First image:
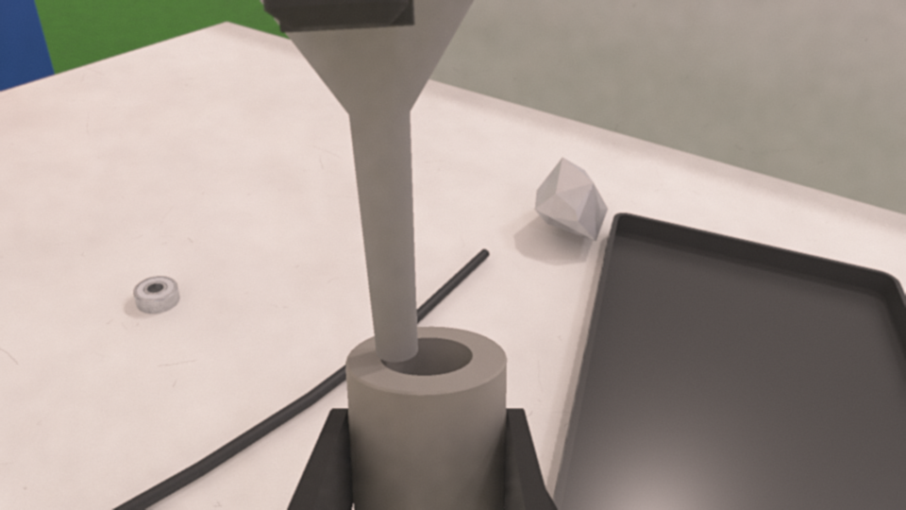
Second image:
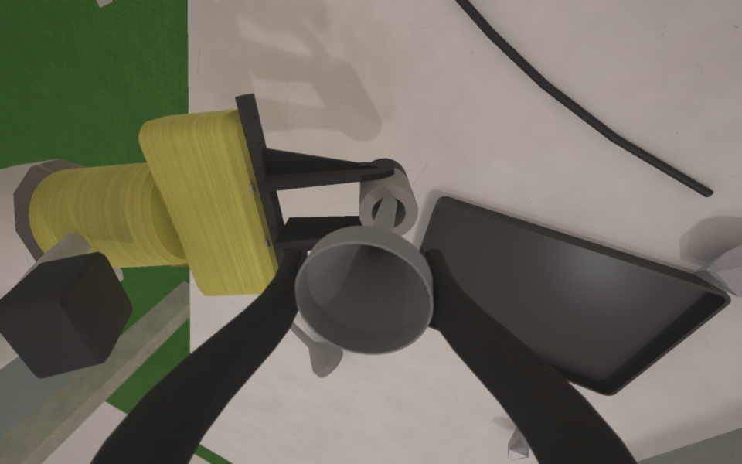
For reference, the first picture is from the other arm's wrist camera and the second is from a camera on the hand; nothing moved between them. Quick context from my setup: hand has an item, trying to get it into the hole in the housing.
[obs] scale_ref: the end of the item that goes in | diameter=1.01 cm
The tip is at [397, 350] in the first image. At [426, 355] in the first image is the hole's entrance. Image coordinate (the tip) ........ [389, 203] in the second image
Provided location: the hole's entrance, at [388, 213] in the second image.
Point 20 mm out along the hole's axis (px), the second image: [391, 230]
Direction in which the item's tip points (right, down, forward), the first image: [0.03, 0.91, 0.42]
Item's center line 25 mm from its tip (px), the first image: [388, 230]
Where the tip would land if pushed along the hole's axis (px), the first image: [397, 354]
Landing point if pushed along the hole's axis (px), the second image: [389, 202]
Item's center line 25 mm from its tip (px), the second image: [383, 224]
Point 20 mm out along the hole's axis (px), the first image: [424, 254]
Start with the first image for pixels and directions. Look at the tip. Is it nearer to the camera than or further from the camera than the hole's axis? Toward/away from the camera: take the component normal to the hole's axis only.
Further
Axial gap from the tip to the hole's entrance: 0.8 mm
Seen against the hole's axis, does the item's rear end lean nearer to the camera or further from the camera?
Nearer
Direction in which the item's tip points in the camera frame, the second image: [0.17, -0.46, 0.87]
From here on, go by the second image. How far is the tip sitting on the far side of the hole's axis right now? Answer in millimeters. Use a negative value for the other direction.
-5.6
